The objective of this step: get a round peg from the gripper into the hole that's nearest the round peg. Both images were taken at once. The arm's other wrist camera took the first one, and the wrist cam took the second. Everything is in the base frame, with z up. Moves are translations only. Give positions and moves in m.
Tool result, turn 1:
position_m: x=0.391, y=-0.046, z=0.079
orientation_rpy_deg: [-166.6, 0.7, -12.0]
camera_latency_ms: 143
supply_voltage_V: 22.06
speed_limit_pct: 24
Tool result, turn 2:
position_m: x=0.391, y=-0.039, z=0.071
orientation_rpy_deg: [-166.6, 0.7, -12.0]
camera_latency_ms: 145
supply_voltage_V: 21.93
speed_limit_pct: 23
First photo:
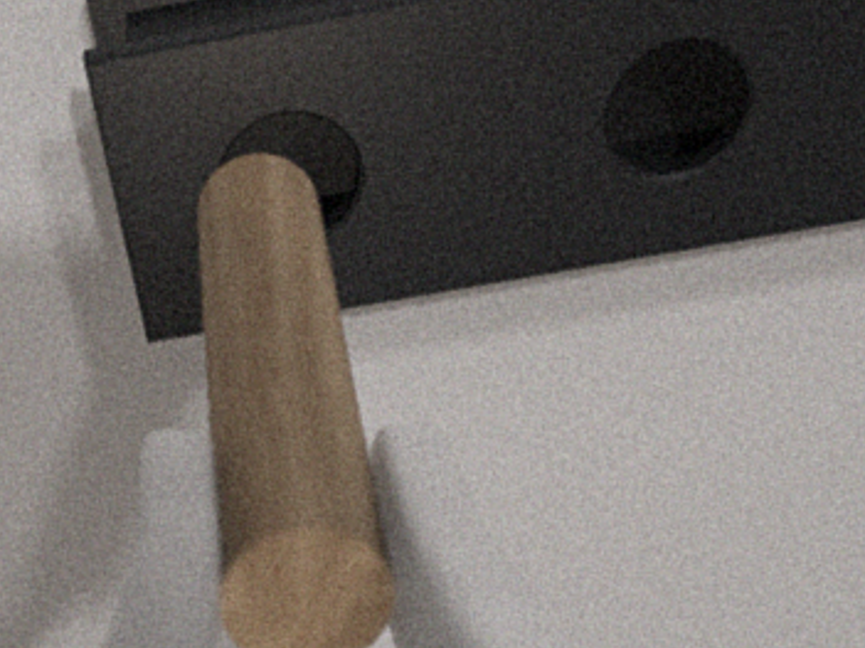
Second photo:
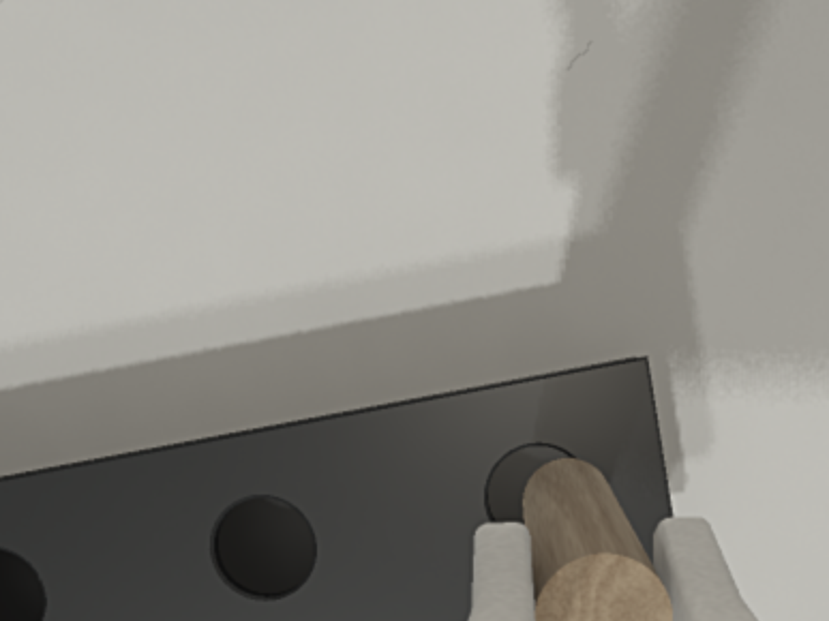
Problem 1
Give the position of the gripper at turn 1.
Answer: x=0.391, y=-0.046, z=0.079
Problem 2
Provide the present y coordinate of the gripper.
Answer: -0.039 m
